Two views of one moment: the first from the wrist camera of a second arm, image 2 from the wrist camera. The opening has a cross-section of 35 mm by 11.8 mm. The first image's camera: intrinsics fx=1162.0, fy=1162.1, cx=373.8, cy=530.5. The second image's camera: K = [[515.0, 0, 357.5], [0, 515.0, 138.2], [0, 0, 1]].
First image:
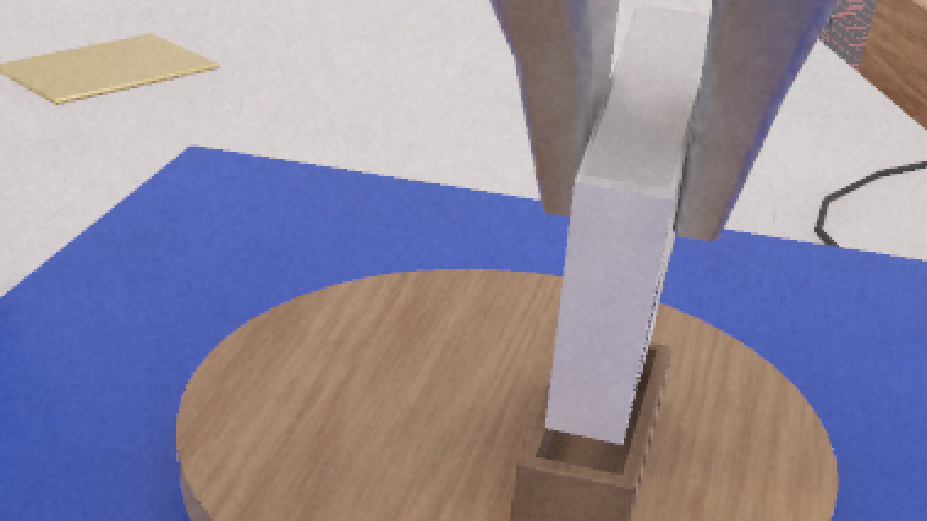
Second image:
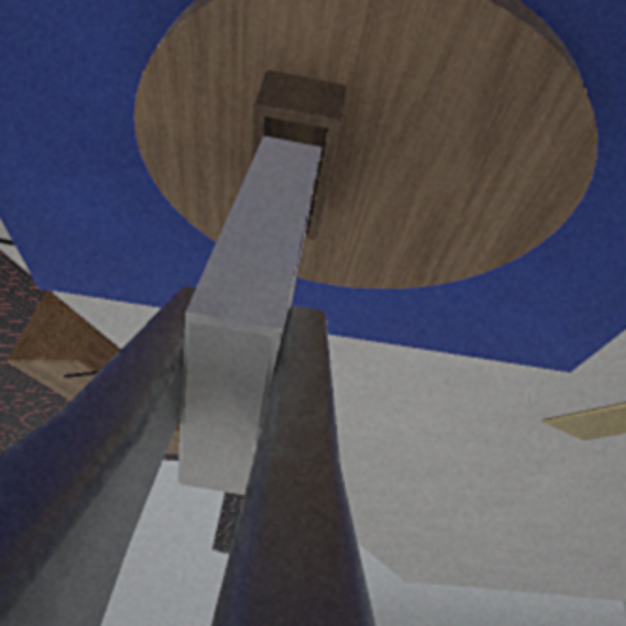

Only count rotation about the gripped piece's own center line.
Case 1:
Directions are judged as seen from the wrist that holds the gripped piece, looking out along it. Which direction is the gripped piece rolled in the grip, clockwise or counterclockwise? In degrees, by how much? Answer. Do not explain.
0 deg

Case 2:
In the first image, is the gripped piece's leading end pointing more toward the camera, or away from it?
away

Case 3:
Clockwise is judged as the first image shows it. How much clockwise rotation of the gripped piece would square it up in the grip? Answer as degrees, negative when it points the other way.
0
